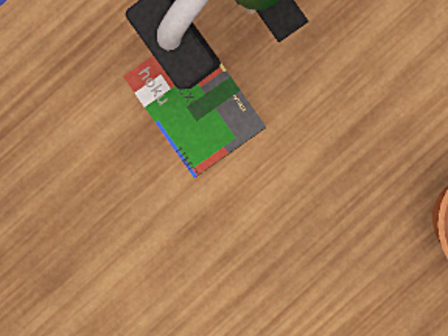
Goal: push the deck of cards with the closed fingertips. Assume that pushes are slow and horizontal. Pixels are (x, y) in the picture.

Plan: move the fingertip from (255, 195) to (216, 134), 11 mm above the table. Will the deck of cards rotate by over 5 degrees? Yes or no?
No
